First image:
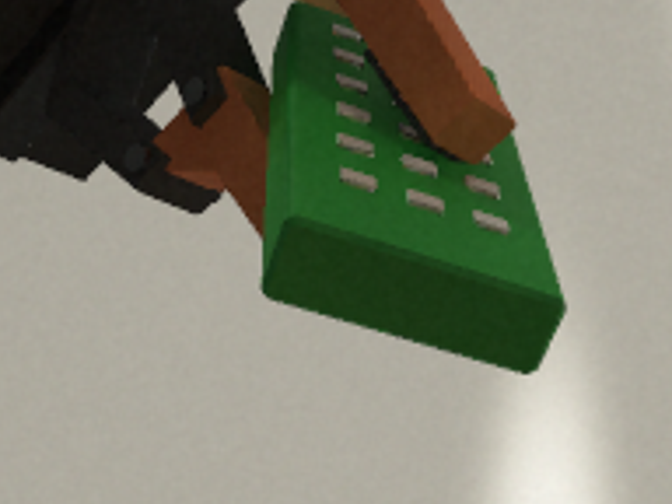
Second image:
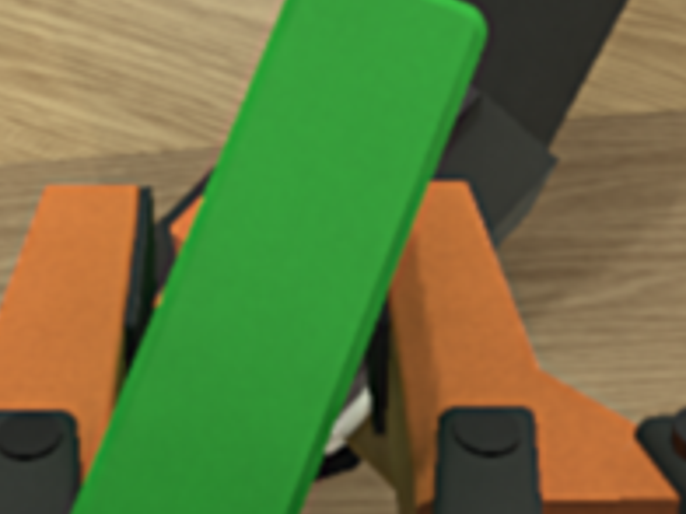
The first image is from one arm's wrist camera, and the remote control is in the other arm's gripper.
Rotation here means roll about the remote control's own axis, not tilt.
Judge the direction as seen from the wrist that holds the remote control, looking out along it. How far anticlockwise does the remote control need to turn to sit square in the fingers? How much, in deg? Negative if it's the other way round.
22.9
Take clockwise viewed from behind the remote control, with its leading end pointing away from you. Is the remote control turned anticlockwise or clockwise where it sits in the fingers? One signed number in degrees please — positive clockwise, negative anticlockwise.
22.9
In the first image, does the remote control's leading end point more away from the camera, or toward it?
toward
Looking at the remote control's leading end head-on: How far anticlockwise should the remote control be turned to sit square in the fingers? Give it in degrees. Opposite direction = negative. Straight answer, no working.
-22.9
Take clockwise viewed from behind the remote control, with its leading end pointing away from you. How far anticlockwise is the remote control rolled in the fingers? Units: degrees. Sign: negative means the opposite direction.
-22.9
